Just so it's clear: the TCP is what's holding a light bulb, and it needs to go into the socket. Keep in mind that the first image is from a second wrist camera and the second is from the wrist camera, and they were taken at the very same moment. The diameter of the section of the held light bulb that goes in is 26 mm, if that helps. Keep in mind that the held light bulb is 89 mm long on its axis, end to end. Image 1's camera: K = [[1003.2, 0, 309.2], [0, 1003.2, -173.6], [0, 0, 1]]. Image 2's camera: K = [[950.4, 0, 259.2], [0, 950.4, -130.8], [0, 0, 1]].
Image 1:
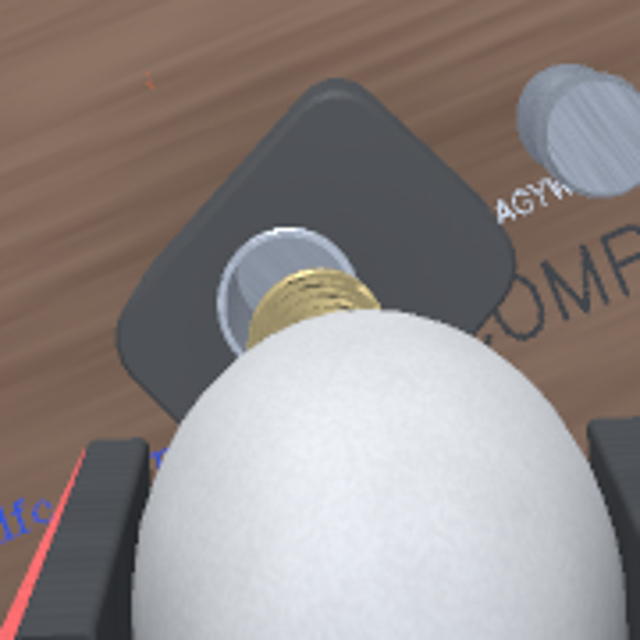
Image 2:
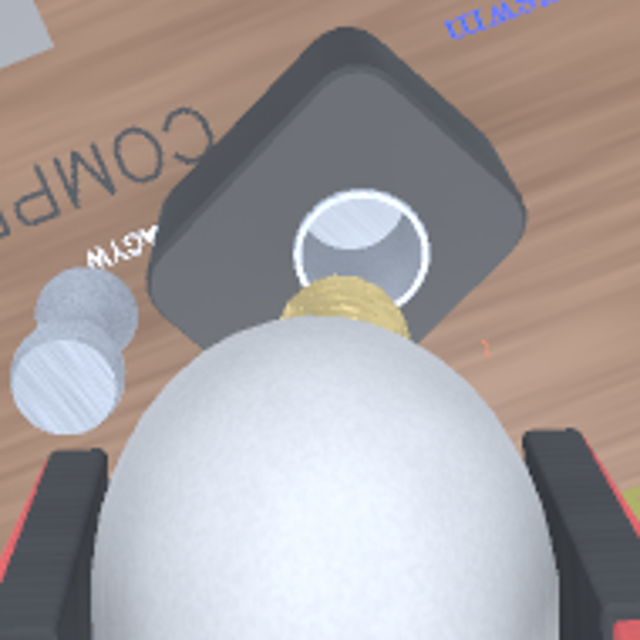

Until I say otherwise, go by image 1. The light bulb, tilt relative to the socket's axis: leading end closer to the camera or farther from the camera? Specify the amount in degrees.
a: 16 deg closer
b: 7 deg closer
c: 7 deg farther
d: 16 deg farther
b

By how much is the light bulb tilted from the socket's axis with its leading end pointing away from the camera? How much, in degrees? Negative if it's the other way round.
-7

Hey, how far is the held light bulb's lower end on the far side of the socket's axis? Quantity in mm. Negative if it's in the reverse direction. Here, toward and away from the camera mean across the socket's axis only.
-3.0

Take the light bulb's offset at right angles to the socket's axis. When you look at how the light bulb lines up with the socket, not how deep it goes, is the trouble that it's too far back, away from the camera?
No

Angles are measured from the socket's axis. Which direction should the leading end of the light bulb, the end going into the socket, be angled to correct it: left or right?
right

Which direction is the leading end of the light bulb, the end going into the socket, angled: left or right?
left
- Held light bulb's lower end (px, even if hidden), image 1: [316, 335]
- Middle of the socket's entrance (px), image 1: [289, 304]
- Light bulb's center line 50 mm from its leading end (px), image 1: [362, 521]
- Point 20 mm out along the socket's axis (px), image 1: [284, 338]
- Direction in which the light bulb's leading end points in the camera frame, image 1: [-0.11, 0.01, 0.99]
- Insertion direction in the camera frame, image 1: [0.02, 0.15, 0.99]
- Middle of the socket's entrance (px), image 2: [361, 255]
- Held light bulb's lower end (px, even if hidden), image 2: [344, 339]
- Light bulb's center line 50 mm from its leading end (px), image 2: [326, 515]
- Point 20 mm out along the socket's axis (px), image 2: [372, 309]
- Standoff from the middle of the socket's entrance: 25.7 mm
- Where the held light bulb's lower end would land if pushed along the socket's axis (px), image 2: [334, 266]
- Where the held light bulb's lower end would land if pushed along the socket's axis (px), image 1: [318, 291]
